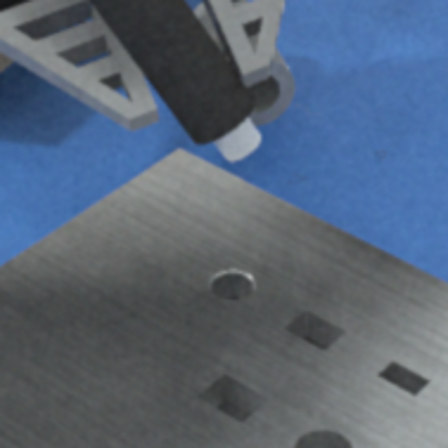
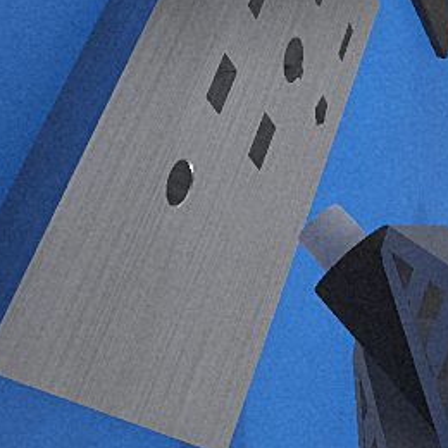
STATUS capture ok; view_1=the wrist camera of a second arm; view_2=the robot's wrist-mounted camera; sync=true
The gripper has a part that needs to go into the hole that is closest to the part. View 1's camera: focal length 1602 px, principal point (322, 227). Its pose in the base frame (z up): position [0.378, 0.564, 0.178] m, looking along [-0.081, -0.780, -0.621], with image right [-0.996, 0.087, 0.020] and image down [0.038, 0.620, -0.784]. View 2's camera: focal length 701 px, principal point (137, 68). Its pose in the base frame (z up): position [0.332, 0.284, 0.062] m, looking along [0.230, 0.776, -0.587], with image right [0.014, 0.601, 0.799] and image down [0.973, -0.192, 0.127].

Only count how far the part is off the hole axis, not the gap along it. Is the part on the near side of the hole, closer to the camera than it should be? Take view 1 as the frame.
No

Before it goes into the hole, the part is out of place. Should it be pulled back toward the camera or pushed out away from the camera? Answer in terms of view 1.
Pulled back
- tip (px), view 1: (244, 148)
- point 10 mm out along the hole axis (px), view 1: (231, 237)
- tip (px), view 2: (317, 221)

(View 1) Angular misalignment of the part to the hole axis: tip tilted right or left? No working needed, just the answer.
right

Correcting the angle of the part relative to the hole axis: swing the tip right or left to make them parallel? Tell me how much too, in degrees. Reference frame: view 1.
left, 32°
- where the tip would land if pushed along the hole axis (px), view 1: (245, 263)
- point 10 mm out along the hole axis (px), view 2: (240, 199)
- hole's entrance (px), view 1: (232, 284)
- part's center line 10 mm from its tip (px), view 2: (379, 288)
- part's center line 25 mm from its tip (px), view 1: (153, 22)
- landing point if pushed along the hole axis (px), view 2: (159, 179)
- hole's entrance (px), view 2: (180, 183)
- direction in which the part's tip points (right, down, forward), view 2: [-0.57, -0.65, 0.50]

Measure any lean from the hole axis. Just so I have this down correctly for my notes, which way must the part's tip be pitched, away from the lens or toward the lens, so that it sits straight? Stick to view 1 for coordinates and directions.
Away

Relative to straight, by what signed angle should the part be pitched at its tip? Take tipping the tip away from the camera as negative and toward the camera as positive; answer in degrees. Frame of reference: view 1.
-10°
